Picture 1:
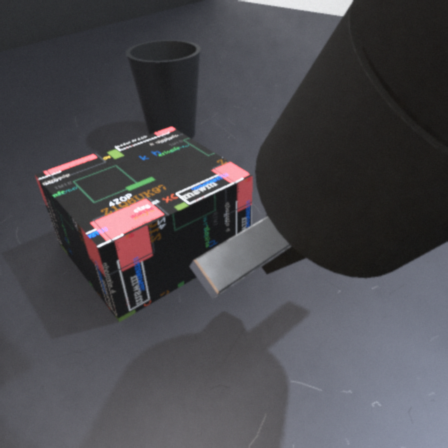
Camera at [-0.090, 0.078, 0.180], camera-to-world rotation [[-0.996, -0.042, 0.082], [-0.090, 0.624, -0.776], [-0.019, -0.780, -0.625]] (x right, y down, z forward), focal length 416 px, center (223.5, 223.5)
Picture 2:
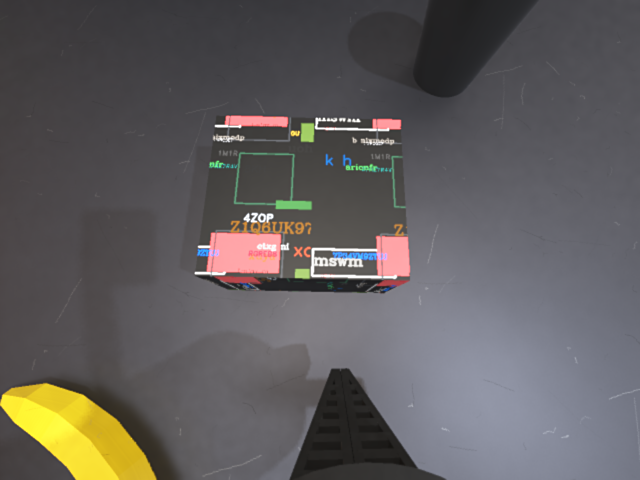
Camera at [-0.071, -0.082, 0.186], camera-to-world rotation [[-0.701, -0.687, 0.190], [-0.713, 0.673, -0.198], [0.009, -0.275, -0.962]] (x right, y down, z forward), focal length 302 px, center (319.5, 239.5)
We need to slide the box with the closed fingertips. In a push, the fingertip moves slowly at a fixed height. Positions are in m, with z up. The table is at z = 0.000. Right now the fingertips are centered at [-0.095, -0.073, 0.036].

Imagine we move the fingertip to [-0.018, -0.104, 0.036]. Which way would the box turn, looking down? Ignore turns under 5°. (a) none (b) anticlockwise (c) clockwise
c
